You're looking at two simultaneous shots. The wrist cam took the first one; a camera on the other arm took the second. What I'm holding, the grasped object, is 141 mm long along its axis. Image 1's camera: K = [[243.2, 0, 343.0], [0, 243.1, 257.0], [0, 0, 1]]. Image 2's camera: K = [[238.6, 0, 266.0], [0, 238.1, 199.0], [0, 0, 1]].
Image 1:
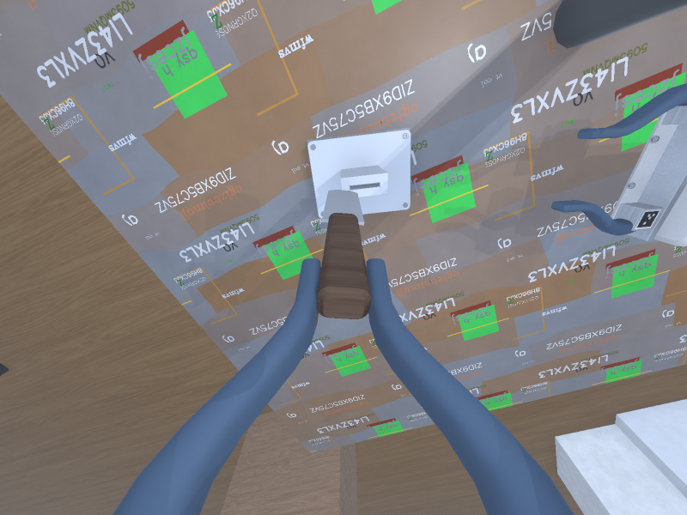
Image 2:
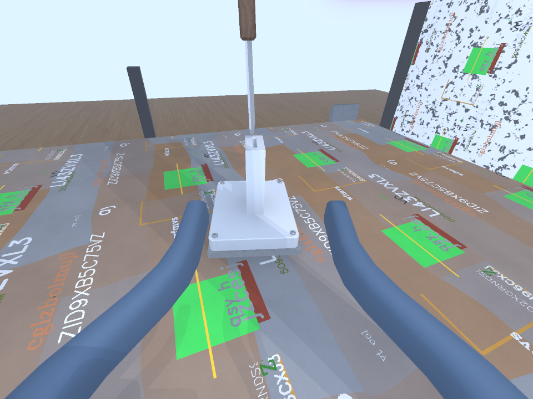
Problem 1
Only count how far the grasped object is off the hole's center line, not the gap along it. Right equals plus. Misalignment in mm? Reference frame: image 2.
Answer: -1.7 mm

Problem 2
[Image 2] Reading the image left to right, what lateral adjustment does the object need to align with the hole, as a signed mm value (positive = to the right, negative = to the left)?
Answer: +1.7 mm

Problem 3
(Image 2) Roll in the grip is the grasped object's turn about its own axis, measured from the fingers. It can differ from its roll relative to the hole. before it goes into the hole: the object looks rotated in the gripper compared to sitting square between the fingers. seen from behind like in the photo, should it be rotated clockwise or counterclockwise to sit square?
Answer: counterclockwise

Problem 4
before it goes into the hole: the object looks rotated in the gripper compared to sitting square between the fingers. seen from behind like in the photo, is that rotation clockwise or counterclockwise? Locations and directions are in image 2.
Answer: clockwise

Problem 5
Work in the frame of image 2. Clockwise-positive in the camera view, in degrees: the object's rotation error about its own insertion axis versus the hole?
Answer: 11°

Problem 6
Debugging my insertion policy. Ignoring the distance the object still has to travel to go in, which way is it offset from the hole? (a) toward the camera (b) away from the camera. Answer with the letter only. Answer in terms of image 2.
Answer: b

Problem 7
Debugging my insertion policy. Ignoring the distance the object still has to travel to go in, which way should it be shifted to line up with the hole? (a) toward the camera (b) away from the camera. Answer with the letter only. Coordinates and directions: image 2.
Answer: a

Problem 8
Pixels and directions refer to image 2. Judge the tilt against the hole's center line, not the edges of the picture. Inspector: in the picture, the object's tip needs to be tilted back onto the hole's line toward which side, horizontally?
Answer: Left

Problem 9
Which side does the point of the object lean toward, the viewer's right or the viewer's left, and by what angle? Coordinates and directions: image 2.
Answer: The viewer's right, 2°

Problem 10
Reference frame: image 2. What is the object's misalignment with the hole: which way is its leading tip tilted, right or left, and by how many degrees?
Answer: Right, 2 degrees
